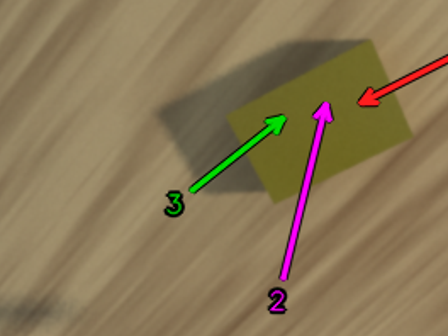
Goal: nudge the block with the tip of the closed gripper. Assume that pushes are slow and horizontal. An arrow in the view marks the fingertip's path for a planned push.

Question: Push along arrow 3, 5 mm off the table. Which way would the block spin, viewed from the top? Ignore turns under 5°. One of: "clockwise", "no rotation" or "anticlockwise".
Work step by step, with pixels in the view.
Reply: The push goes from (192, 190) to (282, 118).
In the view, it goes mostly right.
The center of mass is at (321, 122).
The push's line passes above the center of mass.
Pushing right, above the center of mass, turns it clockwise.
Answer: clockwise
